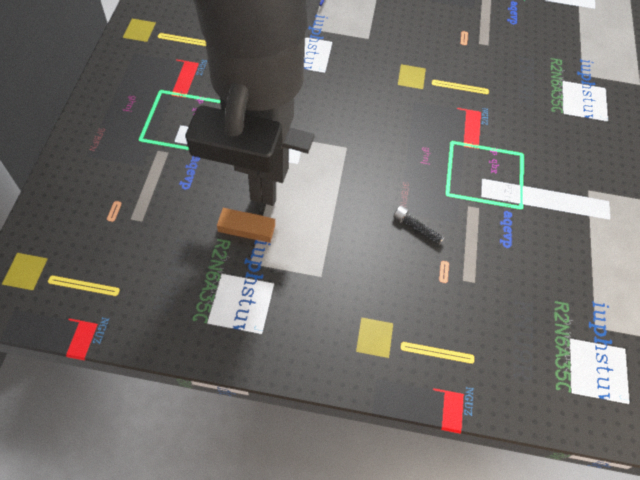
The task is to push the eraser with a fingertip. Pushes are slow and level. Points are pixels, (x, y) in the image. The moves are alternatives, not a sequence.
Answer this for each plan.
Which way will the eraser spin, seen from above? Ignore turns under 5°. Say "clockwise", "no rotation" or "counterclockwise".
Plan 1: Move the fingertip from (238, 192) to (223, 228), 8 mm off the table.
counterclockwise
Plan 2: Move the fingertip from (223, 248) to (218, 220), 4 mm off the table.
clockwise
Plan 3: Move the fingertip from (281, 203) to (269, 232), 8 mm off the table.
clockwise
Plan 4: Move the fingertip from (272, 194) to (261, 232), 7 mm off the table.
clockwise
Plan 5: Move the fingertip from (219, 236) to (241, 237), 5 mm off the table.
no rotation
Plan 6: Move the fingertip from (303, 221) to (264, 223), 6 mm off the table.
no rotation
